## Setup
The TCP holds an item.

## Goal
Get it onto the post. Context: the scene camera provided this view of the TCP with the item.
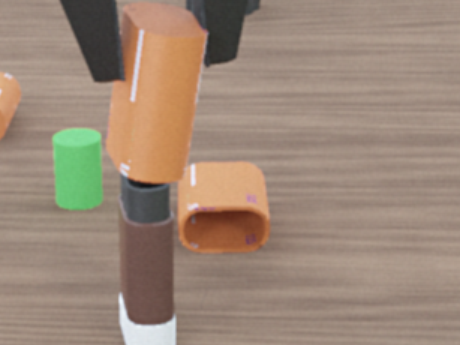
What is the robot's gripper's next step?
Swing the item's upper end 8° left and 2° toward the camera, pivoting on its bottom. Turn it 5° clockwise, as seen from its upper end. Shift the item 3.5 cm away from the camera. Then slide it straight on.

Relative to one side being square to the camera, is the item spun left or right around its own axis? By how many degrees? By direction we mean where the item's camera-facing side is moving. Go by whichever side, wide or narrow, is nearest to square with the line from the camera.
Right, 16°

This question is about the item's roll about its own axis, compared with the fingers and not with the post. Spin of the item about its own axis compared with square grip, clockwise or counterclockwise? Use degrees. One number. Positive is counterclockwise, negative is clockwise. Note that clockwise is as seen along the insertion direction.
5

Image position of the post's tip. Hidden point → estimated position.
(144, 173)

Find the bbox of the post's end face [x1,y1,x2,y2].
[120, 156, 170, 191]

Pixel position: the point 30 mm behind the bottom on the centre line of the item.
(161, 38)

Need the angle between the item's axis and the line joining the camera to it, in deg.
70°

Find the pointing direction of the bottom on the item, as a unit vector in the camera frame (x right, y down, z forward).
[-0.09, 0.88, 0.46]

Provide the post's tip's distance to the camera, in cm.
38.4 cm

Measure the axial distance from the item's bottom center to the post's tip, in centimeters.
1.8 cm

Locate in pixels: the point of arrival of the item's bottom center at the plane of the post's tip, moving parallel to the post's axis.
(146, 229)

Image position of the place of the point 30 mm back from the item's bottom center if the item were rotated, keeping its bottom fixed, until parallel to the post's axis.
(142, 39)
